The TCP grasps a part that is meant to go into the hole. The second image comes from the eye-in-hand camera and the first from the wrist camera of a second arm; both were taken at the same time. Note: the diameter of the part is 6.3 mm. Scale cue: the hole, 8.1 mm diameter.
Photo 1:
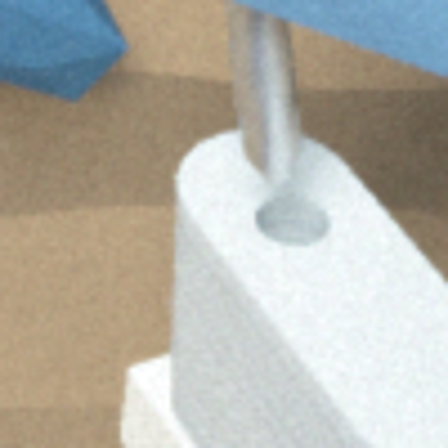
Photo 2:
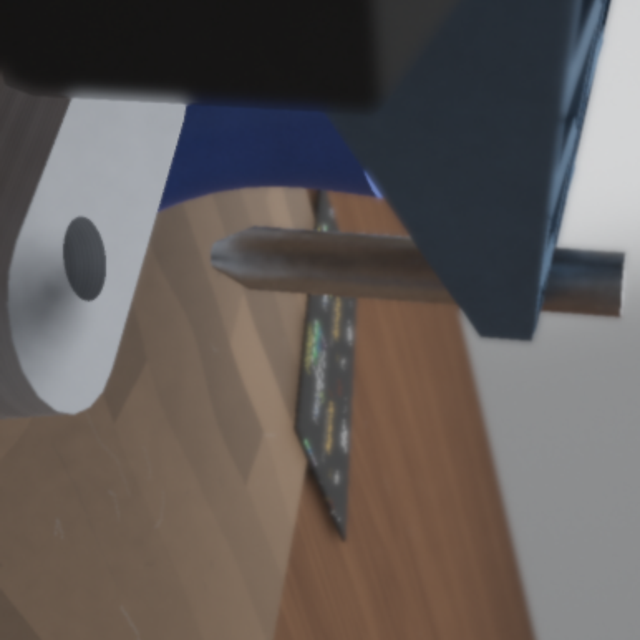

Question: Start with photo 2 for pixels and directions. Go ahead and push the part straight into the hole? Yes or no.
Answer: No. Tilt the part's back end 9° toward the top of the picture, pivoting on its tip. Shift the part 0.7 mm toward the top of the picture and 5.2 mm to the near side. Then push it straight in.
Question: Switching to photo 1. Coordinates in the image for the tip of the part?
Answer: [275, 176]
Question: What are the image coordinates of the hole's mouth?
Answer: [292, 220]
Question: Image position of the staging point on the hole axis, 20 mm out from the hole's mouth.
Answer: [302, 80]
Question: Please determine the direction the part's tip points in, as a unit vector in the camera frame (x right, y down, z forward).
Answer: [0.20, 0.85, 0.49]
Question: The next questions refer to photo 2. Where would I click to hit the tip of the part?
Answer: [216, 255]
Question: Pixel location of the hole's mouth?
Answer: [85, 258]
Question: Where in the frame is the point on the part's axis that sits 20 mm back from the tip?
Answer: [415, 269]
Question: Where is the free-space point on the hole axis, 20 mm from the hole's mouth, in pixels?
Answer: [291, 240]
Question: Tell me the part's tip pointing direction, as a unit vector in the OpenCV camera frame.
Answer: [-0.99, -0.07, 0.13]
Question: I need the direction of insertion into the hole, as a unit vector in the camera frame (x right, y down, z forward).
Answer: [-0.99, 0.08, 0.10]
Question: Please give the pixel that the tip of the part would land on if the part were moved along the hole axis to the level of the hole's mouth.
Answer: [112, 264]
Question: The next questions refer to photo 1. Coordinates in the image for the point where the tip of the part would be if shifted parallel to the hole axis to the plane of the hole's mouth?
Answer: [270, 250]
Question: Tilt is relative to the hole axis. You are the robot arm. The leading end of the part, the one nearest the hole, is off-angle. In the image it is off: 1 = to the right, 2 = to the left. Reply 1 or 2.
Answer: 1
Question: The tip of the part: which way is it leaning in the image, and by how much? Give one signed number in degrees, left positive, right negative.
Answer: -8°
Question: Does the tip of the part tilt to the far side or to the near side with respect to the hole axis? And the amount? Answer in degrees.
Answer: 4° to the near side
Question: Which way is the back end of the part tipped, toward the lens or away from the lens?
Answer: Away from the lens
